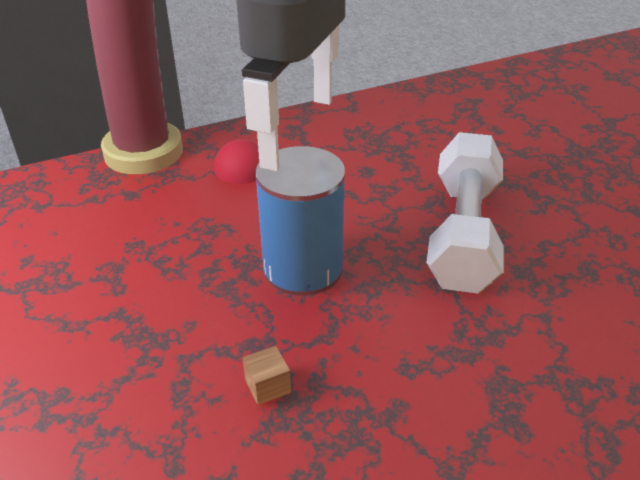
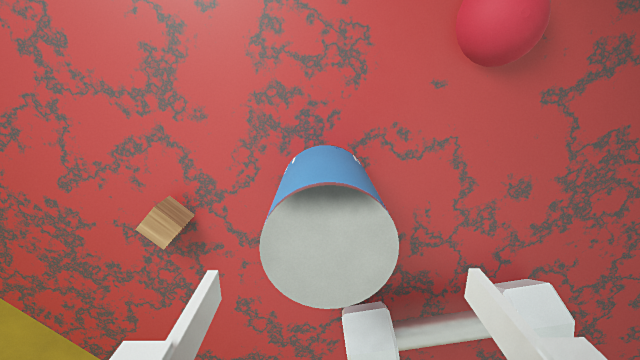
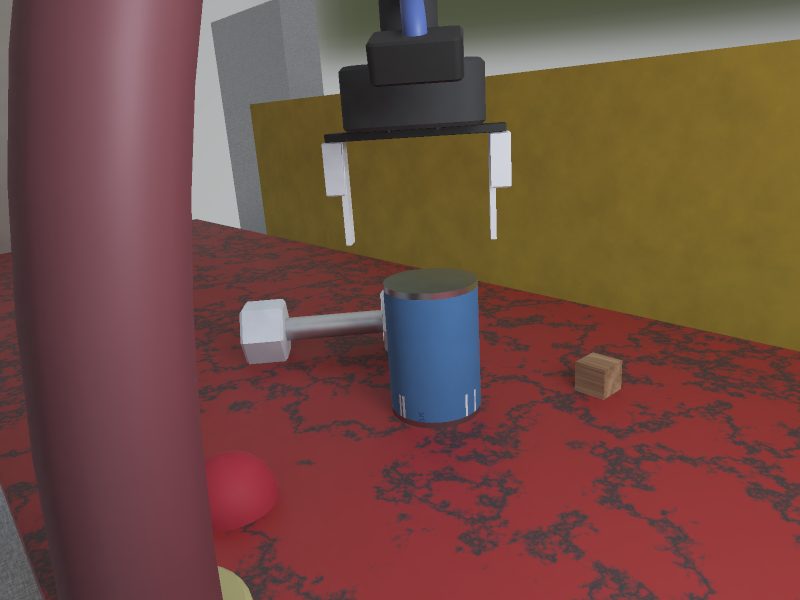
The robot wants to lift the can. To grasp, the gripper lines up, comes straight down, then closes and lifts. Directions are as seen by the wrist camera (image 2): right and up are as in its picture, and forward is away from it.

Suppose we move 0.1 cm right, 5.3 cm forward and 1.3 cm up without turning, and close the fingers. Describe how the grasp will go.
It's held firmly, and lifts cleanly.

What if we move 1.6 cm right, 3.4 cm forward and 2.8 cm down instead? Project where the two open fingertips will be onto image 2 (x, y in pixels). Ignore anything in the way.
[270, 315] and [464, 313]

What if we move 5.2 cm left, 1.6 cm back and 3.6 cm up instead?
[66, 203] and [348, 201]

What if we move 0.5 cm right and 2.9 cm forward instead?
[247, 265] and [448, 263]

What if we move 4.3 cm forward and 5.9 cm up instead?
[244, 153] and [430, 152]

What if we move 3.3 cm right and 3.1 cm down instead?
[296, 357] and [542, 355]

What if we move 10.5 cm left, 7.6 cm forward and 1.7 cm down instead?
[100, 271] and [256, 270]
